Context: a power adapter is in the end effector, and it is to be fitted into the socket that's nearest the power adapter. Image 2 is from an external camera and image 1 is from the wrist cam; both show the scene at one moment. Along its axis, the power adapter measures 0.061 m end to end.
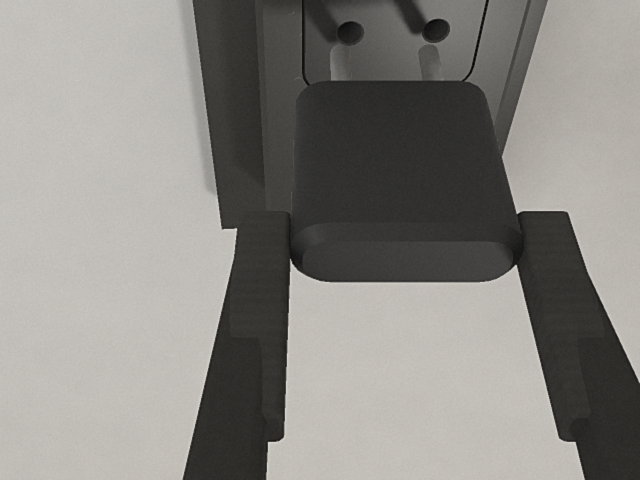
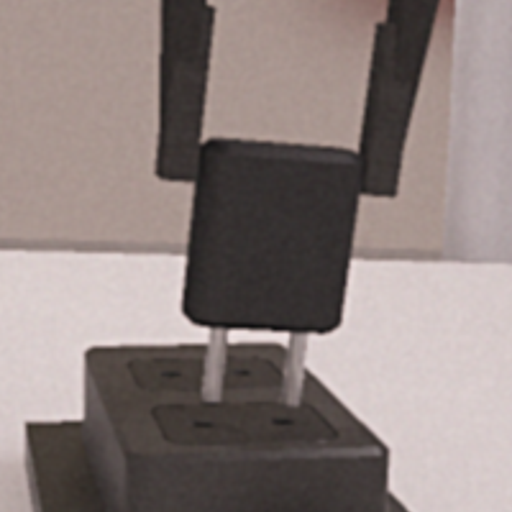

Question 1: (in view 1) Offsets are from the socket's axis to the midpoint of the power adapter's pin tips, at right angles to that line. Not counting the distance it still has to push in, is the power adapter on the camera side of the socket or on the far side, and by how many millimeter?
On the far side, 1.4 mm.
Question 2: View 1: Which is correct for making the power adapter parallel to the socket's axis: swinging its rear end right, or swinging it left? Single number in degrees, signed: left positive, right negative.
-4
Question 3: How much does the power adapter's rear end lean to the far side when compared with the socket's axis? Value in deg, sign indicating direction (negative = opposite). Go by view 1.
-4
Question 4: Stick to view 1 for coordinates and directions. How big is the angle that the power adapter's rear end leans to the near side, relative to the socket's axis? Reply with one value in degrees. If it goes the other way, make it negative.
4
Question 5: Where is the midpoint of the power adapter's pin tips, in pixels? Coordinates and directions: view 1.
[384, 51]
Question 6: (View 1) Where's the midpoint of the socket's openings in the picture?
[393, 32]
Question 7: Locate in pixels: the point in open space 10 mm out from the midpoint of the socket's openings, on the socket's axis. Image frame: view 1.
[400, 60]
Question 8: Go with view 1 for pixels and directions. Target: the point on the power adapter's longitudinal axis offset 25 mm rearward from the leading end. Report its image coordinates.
[392, 123]
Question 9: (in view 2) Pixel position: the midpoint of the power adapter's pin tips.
[250, 403]
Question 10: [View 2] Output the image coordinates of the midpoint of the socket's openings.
[242, 422]
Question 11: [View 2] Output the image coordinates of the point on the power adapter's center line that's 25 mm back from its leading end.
[263, 299]
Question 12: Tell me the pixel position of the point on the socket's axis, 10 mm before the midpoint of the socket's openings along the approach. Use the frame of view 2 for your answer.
[243, 380]
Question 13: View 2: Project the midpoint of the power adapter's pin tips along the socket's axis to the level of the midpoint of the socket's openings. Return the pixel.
[249, 419]
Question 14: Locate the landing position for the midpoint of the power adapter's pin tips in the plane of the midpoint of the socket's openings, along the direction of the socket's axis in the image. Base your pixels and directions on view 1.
[381, 41]
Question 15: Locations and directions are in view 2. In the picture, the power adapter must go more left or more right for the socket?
More left
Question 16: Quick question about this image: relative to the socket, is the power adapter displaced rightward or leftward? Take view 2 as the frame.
It's displaced rightward.
